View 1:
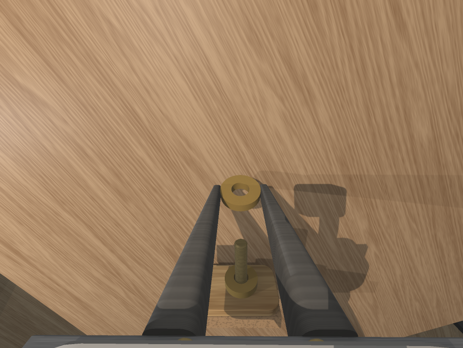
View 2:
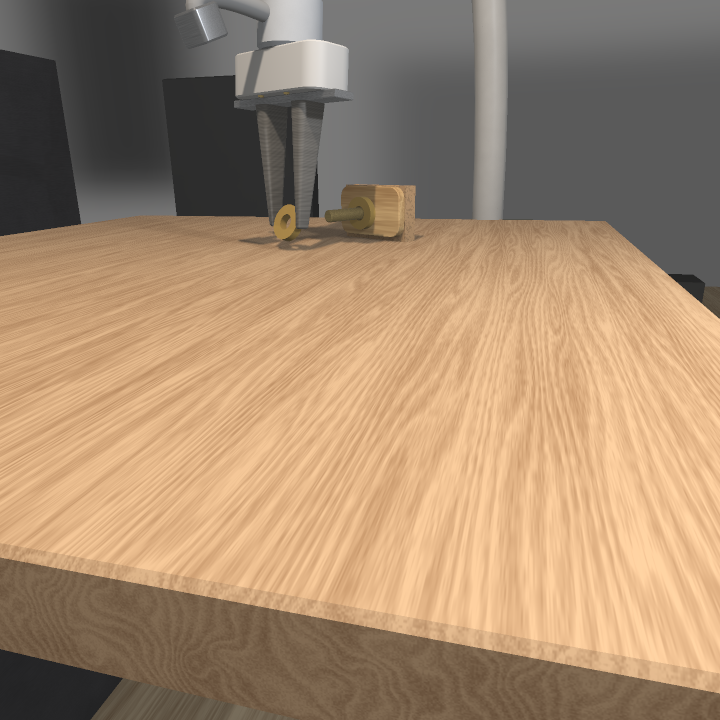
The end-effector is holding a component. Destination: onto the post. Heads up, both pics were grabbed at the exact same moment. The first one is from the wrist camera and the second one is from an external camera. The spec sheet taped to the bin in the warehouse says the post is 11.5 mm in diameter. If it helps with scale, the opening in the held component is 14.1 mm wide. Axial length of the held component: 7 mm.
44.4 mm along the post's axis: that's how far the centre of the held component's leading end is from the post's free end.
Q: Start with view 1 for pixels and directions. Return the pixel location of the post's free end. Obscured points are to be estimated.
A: [240, 242]

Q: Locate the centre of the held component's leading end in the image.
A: [240, 195]

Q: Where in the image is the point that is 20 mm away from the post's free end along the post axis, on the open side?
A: [240, 223]

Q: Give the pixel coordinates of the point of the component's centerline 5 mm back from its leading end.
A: [240, 191]

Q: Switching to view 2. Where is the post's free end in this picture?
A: [327, 216]

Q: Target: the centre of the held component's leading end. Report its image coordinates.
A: [291, 224]

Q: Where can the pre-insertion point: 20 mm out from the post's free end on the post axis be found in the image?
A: [311, 217]

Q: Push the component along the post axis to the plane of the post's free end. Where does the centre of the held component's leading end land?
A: [328, 220]

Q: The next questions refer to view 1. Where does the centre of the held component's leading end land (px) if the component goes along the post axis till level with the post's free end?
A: [240, 239]

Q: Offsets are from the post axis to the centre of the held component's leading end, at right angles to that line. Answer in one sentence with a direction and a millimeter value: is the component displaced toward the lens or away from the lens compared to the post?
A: It is displaced 4 mm away from the lens.

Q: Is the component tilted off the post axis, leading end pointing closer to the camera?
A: No

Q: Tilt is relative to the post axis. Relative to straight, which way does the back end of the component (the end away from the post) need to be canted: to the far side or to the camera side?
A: Far side
